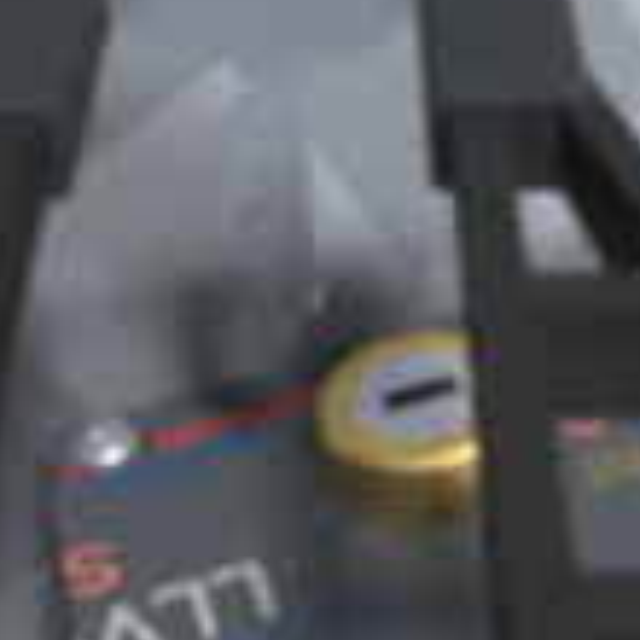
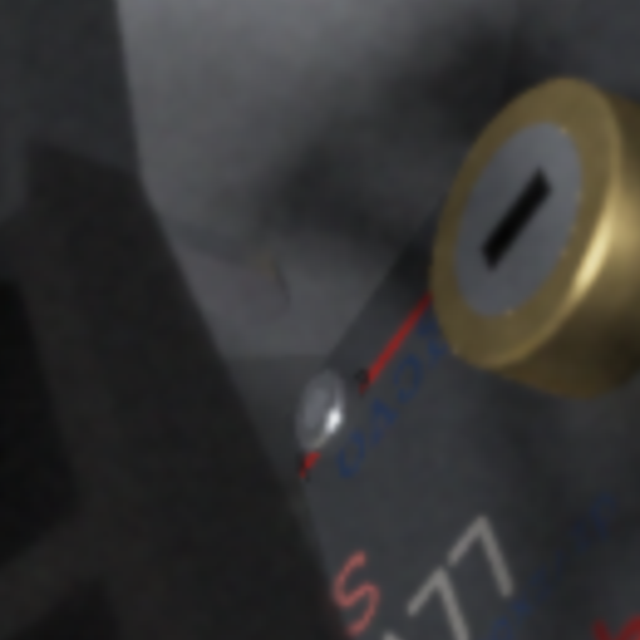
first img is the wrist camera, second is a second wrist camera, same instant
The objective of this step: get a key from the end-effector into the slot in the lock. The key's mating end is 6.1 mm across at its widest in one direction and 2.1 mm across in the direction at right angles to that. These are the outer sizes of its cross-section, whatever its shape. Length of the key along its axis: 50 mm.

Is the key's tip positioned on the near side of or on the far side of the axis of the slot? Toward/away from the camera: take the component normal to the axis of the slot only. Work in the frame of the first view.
Near side
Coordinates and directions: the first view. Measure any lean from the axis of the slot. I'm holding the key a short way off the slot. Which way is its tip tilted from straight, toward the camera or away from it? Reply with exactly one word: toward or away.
away
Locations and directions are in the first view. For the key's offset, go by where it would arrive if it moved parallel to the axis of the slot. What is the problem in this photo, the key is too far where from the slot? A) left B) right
A
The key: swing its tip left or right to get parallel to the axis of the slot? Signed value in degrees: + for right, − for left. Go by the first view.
6
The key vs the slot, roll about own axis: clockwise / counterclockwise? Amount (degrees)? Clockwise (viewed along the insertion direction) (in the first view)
Clockwise, 16°
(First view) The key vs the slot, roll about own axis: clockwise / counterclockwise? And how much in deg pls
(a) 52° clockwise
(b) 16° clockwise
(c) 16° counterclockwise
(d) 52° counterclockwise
b
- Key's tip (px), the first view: (279, 333)
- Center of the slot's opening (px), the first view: (420, 393)
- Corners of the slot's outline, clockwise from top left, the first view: (379, 396), (452, 373), (462, 390), (388, 413)
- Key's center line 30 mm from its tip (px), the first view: (262, 19)
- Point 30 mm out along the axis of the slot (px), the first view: (373, 83)
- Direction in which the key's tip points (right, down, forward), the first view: [0.00, 0.86, 0.51]
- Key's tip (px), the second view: (279, 303)
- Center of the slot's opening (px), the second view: (516, 219)
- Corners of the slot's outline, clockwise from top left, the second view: (541, 165), (553, 190), (491, 273), (480, 248)
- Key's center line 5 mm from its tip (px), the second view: (214, 281)
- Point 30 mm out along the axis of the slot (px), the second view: (71, 54)
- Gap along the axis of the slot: 10.1 mm
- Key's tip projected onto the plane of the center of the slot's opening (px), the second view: (419, 352)
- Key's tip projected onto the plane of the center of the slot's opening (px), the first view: (298, 431)
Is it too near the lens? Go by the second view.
No
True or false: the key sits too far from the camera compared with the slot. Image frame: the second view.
True
